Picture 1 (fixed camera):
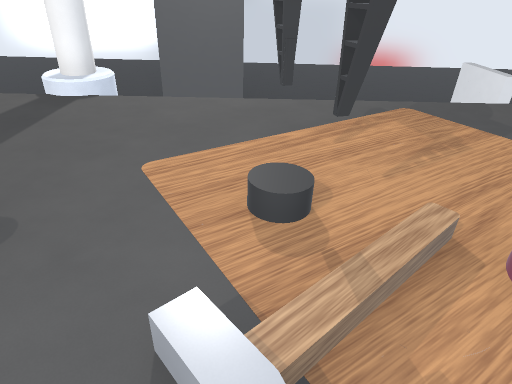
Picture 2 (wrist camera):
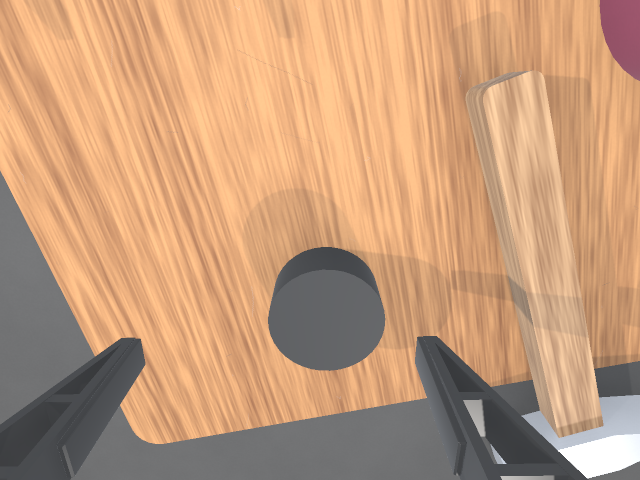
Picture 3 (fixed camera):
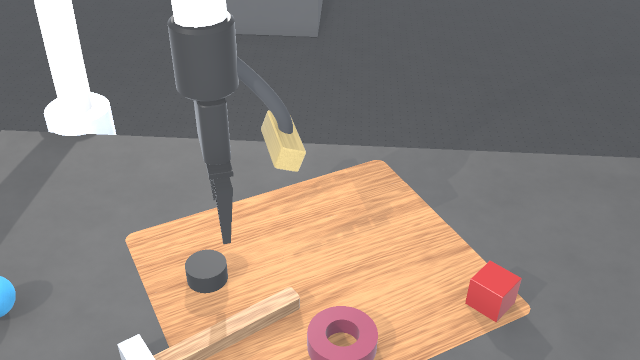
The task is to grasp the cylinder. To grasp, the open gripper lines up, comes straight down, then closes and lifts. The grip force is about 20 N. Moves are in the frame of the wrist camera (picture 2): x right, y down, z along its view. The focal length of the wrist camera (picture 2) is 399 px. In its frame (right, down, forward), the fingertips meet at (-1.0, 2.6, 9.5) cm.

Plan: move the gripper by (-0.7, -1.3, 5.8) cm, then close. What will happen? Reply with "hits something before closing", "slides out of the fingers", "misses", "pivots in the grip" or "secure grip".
hits something before closing
